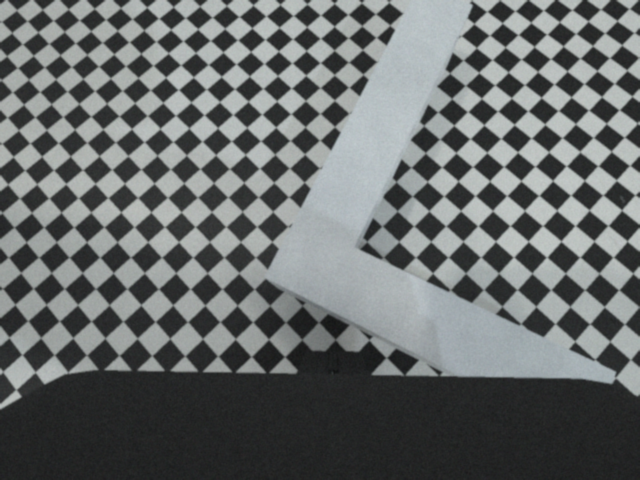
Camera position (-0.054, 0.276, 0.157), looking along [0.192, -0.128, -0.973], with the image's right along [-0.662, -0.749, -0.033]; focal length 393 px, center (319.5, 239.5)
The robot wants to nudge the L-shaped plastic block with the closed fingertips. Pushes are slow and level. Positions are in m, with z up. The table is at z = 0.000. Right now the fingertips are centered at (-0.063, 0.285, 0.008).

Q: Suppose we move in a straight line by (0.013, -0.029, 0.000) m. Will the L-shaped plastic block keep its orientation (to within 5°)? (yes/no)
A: yes

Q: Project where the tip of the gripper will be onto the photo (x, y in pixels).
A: (366, 287)
